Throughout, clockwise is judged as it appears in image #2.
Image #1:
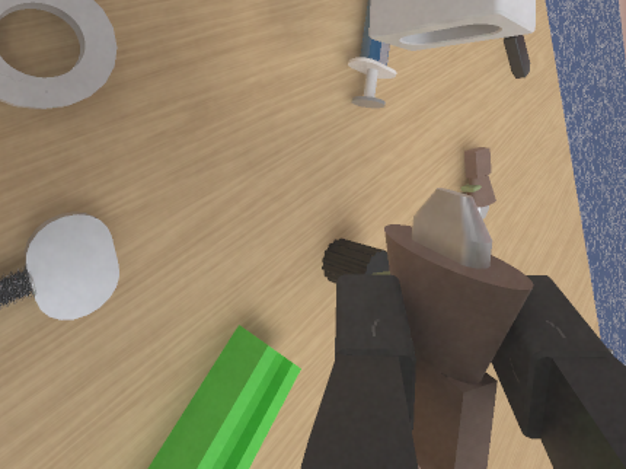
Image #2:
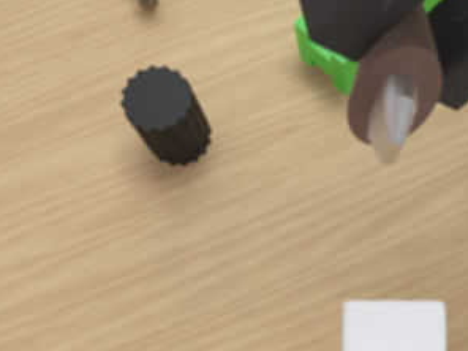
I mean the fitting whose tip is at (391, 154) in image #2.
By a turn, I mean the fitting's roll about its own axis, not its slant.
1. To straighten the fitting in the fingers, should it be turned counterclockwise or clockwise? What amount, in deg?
Clockwise, 31°
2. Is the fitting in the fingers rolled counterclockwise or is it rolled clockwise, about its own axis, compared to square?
Counterclockwise
